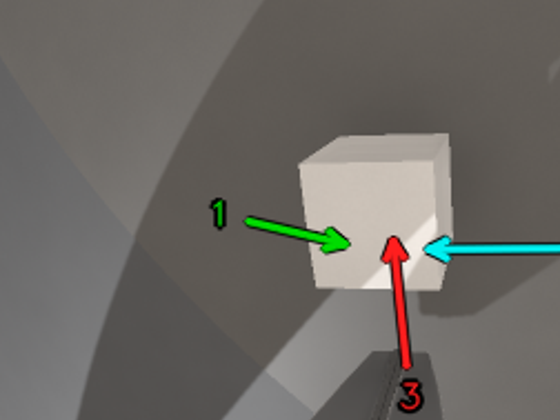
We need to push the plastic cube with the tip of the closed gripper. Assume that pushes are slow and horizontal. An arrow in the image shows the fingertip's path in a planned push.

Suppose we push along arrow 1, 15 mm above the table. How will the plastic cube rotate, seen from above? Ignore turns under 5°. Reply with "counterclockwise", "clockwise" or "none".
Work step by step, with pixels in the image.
The push goes from [248, 221] to [344, 244].
In the image, it goes mostly right.
The center of mass is at [384, 206].
The push's line passes below the center of mass.
Pushing right, below the center of mass, turns it counterclockwise.
Answer: counterclockwise
